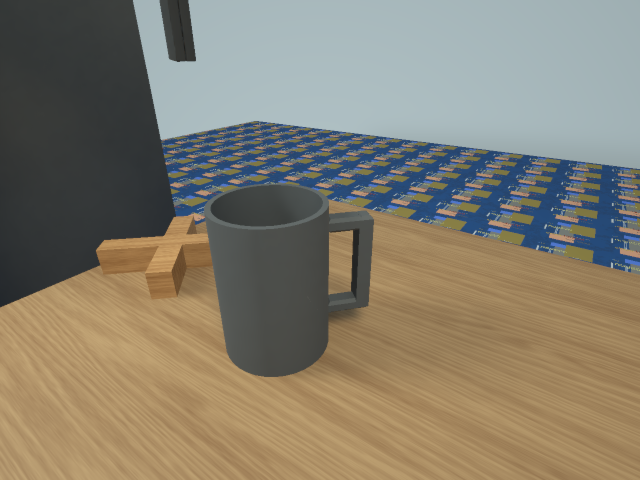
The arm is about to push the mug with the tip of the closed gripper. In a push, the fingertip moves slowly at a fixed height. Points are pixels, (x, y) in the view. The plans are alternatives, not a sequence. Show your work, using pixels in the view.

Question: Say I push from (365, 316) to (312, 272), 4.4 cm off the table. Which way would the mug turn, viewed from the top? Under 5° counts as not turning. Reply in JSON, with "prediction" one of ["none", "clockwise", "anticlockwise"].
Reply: Center of mass: (283, 283)
Looking along the push, its line passes 2.2 cm right of the center of mass.
Pushing on the right turns it counterclockwise.
Answer: {"prediction": "anticlockwise"}

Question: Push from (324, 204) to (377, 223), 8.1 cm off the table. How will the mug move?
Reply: Center of mass: (283, 283)
Looking along the push, its line passes 4.8 cm left of the center of mass.
Pushing on the left turns it clockwise.
Answer: It slides, and turns clockwise by about 20° (seen from above).

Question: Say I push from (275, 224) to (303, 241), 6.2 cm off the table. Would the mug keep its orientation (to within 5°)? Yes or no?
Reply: Center of mass: (283, 283)
Looking along the push, its line passes 2.4 cm left of the center of mass.
Pushing on the left turns it clockwise.
Answer: No
